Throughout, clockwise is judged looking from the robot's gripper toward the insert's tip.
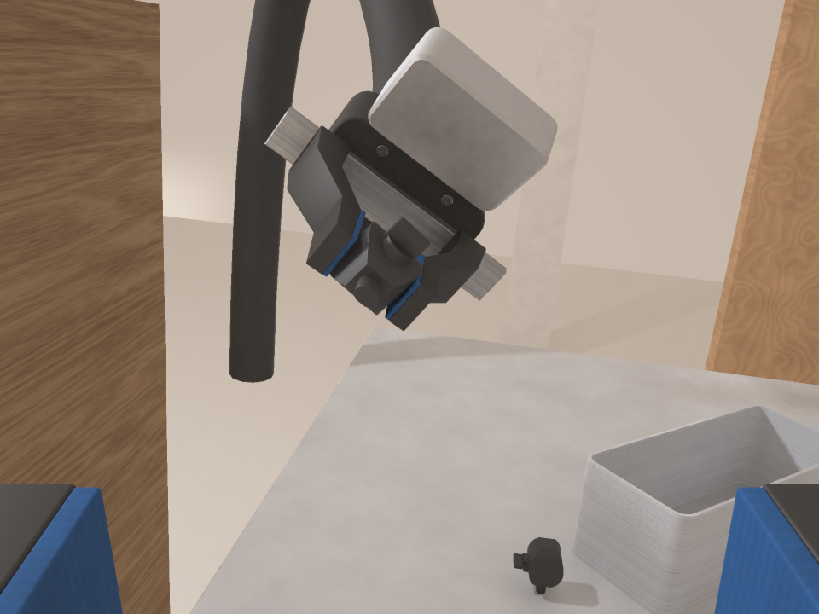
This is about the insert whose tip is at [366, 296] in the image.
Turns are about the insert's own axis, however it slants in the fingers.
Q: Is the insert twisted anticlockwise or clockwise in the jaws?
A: Anticlockwise
